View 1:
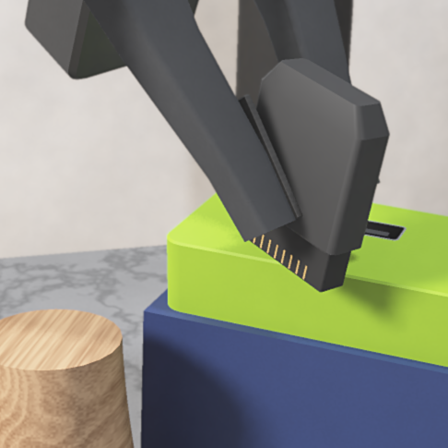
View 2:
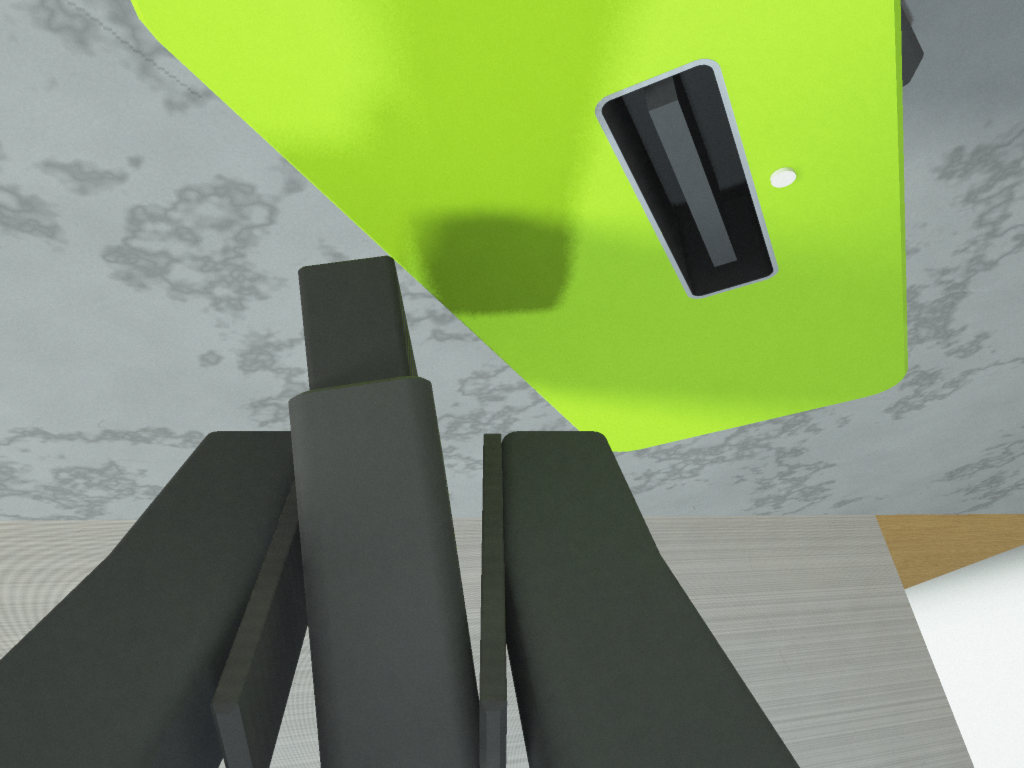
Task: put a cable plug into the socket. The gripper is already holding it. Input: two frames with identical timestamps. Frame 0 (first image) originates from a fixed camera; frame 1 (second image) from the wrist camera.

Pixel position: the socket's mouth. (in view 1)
x=345, y=223
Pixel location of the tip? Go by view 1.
x=289, y=259
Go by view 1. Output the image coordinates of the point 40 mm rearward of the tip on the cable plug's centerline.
x=325, y=103
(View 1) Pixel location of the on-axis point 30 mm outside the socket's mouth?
x=350, y=115
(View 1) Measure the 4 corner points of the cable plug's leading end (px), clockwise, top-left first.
x=237, y=233, x=261, y=227, x=343, y=286, x=320, y=293
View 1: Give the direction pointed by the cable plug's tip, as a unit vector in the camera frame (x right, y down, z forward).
[-0.25, 0.89, 0.39]
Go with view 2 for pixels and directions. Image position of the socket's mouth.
x=700, y=203
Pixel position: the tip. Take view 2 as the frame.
x=368, y=330
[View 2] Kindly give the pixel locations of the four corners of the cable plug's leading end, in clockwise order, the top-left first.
x=295, y=265, x=393, y=253, x=418, y=375, x=351, y=384
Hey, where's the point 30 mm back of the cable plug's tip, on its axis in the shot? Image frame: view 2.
x=409, y=659
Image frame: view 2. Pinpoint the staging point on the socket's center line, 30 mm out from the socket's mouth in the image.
x=779, y=543
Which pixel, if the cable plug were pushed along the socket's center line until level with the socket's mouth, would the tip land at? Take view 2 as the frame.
x=368, y=295
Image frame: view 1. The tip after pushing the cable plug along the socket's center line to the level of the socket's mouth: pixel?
x=289, y=274
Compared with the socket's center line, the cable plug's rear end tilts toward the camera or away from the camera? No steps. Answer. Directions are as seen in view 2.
Away
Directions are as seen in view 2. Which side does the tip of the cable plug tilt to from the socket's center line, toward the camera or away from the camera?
Toward
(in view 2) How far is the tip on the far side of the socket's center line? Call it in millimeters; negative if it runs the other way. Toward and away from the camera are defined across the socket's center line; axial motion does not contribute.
+8.7
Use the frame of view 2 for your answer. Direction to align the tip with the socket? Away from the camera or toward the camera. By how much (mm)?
Toward, 8.7 mm
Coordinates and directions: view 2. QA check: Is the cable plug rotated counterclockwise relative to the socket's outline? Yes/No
No
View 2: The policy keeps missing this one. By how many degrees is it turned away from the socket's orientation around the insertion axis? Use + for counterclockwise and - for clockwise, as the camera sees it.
-27°
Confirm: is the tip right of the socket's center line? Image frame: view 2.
No
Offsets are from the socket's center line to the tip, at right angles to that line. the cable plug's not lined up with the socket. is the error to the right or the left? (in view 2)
to the left
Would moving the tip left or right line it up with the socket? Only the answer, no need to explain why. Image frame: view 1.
Right
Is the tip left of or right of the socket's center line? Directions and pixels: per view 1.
Left
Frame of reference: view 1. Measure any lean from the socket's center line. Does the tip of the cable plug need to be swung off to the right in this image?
Yes.
